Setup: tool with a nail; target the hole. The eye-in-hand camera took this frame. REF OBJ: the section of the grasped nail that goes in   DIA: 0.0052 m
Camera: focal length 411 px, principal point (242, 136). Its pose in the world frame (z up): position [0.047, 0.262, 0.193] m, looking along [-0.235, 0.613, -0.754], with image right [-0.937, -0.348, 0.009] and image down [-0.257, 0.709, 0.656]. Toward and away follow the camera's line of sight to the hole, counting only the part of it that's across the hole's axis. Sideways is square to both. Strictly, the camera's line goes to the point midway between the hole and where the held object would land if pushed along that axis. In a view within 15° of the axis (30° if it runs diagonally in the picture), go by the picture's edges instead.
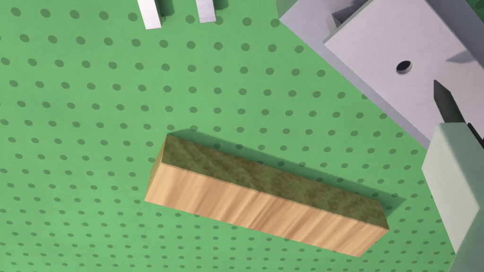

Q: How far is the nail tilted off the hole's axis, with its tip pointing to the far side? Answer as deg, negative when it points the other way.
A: -3.4
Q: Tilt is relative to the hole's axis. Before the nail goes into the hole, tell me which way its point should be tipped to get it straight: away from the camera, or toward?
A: Away
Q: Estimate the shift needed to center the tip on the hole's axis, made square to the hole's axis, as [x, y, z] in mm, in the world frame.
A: [6.7, 2.9, 0.0]
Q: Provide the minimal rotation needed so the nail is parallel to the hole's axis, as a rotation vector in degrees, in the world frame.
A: [6, 0, 0]
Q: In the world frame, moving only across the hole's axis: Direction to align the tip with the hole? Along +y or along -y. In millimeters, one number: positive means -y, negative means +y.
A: -2.9
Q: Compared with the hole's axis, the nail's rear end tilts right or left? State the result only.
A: left
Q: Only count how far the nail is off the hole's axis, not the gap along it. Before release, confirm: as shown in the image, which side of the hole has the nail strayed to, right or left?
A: Right
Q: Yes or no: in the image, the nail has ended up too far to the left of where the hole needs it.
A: No
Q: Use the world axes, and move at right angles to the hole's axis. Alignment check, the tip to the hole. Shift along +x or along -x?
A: +x
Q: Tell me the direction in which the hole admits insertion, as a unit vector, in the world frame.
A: [0.00, 0.00, -1.00]
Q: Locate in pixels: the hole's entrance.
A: (404, 68)
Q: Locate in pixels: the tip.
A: (434, 80)
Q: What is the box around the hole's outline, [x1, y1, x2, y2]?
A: [396, 61, 412, 74]
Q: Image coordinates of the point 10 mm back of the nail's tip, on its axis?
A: (444, 100)
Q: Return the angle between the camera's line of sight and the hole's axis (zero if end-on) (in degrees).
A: 37.9
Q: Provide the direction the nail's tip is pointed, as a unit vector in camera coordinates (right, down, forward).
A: [0.02, -0.73, 0.69]
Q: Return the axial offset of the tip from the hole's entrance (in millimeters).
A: 8.6
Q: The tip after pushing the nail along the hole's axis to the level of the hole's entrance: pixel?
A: (426, 66)
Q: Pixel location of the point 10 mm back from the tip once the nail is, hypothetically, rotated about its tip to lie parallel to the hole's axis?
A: (446, 98)
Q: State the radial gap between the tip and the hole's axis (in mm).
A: 7.3
